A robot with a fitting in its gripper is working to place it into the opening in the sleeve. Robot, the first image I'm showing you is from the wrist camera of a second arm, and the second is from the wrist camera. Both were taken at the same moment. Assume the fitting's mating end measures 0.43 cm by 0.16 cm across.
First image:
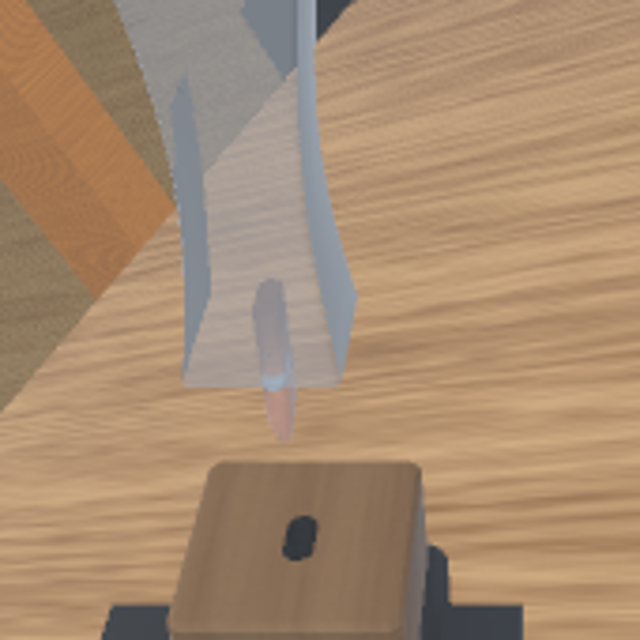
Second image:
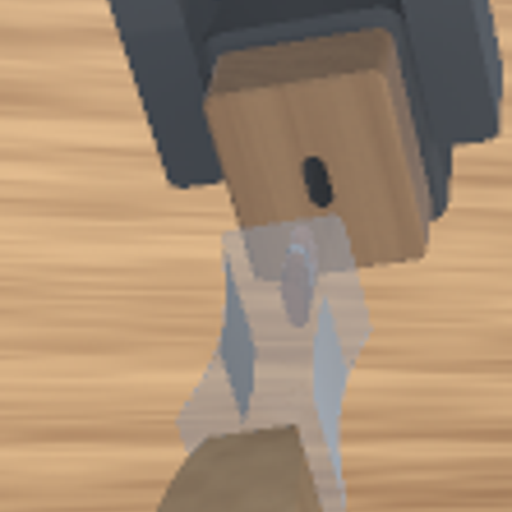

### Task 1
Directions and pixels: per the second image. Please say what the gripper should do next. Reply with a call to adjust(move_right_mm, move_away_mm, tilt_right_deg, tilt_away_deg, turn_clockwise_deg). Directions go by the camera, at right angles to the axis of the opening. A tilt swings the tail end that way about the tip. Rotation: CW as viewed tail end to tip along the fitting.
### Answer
adjust(0.0, 0.0, 0, 0, 0)
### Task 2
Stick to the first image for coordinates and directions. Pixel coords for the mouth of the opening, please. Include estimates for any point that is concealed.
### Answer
(300, 537)
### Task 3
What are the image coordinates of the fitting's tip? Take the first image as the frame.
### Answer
(286, 432)
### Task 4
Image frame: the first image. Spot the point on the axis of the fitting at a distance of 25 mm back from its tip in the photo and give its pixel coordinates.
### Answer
(237, 78)
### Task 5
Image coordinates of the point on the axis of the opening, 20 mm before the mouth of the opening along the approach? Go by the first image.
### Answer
(266, 291)
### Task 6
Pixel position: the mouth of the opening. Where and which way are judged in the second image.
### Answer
(317, 182)
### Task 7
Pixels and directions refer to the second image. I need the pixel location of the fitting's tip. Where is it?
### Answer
(307, 236)
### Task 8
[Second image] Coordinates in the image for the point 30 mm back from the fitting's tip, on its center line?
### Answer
(266, 451)
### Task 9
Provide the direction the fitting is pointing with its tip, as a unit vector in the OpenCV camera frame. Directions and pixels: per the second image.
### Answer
[0.01, -0.61, 0.79]
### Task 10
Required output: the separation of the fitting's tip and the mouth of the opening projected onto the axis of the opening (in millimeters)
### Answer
9.1 mm
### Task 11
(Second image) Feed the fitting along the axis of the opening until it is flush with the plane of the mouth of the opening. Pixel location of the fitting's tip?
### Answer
(317, 182)
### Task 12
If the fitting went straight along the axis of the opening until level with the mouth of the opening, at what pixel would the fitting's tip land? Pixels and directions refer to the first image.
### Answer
(300, 538)
